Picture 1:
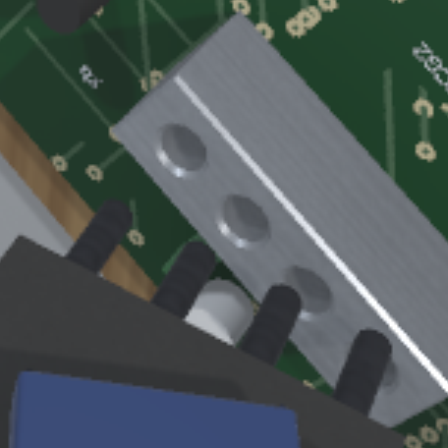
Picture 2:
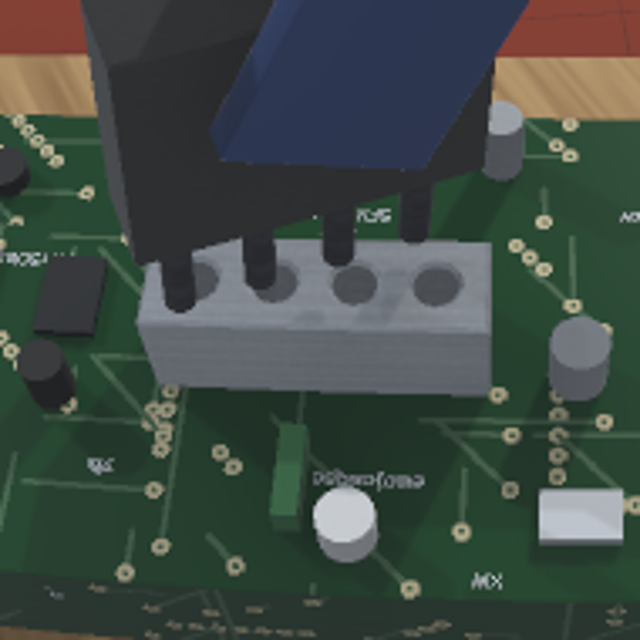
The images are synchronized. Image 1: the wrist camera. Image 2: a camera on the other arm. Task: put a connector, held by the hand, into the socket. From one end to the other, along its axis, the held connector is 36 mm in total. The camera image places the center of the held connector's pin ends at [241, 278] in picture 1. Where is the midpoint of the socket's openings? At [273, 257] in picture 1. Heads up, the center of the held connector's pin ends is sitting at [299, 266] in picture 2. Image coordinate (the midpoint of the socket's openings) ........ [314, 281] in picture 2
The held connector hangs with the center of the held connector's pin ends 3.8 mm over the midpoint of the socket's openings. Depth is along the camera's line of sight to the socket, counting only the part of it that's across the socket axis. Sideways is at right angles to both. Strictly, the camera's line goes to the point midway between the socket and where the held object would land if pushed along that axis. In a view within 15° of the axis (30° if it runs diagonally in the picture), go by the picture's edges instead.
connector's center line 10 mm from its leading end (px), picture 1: [200, 354]
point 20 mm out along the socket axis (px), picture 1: [162, 407]
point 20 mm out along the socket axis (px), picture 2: [291, 157]
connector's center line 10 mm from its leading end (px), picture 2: [298, 197]
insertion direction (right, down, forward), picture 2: [0.12, 0.66, 0.74]
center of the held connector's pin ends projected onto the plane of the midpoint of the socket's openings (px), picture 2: [303, 287]
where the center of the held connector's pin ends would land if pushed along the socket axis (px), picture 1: [261, 252]
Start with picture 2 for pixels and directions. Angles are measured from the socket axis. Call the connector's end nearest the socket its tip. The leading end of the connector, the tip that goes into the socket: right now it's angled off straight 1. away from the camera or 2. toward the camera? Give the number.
2
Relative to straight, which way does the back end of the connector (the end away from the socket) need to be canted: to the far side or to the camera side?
Camera side
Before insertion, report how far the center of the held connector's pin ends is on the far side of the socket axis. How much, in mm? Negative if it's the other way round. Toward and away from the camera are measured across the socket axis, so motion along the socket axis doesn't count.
-0.4
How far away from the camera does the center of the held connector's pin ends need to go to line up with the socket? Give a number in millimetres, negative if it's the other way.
0.4
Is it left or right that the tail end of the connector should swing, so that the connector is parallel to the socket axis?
left
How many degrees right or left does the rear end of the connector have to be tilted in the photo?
6.0° left.
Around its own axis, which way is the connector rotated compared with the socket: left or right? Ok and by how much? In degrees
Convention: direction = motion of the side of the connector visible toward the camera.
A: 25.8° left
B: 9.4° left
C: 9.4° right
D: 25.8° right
D
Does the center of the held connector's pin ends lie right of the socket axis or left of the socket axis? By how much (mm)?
left, 1.1 mm
